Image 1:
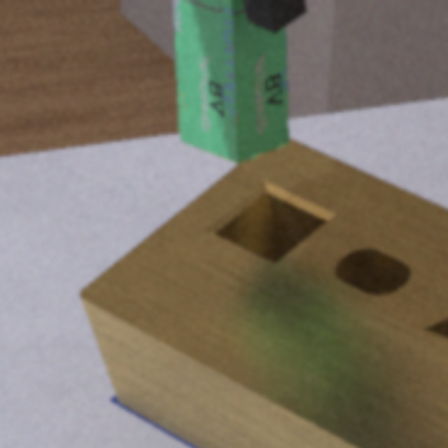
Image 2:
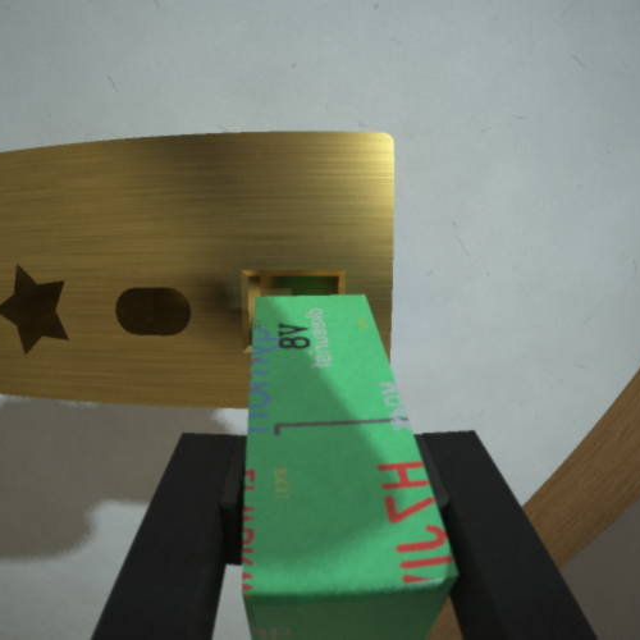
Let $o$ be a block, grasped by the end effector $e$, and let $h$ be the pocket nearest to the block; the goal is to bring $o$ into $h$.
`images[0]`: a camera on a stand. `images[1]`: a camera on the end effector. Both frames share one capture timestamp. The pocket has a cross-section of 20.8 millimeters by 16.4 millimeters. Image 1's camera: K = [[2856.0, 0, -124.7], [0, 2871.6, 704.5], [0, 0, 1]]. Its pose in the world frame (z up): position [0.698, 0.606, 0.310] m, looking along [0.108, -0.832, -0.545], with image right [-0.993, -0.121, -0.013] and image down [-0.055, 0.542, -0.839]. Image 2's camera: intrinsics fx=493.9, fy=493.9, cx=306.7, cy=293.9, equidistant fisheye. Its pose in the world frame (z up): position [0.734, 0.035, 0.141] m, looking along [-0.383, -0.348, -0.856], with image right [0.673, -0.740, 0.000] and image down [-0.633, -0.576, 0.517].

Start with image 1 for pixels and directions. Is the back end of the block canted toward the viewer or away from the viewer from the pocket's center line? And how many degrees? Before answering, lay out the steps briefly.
If it were straight, the block would be seen about 54° from end-on
It's seen about 68° from end-on
Its back end leans 68 - 54 = 14° away from the viewer, so its tip points toward the viewer
Answer: away, 14°
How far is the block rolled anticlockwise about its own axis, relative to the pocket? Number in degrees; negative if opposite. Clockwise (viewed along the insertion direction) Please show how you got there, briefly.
Across its tip, its midline runs from [211, 153] to [257, 136]
Matched to the pocket, that would run from [211, 153] to [257, 136]
So it's rolled about 0°
Answer: 0
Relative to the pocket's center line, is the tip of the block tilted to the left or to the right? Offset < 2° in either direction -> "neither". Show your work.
Tip at [234, 145]
30 mm back along its center line: [229, 13]
If it were straight, that would be at [201, 35]
The difference has a component of 33.2 px to the right
At about 4.7 px/mm, that's 33.2 / 4.7 = 7.1 mm
Its back end leans asin(7.1 / 30) = 14° that way, so its tip points to the left
Answer: left
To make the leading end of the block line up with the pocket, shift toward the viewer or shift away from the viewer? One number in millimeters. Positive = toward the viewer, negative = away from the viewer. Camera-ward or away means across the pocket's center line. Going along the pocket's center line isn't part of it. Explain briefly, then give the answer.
Tip at [234, 145], pocket at [269, 222]
Gap along the axis ≈ 21.4 mm
Pushed straight in, it lands at [256, 219]
Its miss has a component of 7.0 px away from the viewer
Scale that way ≈ 2.7 px/mm
Offset = 7.0 / 2.7 = 2.6 mm
Answer: 2.6
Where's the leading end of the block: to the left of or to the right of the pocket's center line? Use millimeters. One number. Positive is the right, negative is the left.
-2.6
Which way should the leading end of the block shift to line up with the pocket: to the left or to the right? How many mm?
right, 2.6 mm
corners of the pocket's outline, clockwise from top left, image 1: [213, 228], [265, 187], [327, 216], [274, 258]
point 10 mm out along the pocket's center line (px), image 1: [259, 188]
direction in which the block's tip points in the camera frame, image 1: [0.10, 0.84, 0.53]
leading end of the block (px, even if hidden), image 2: [309, 329]
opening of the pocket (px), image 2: [293, 312]
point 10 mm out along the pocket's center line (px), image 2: [292, 321]
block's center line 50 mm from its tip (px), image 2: [340, 571]
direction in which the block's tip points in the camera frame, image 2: [-0.06, -0.46, 0.89]
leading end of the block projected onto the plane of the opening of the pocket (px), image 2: [309, 308]
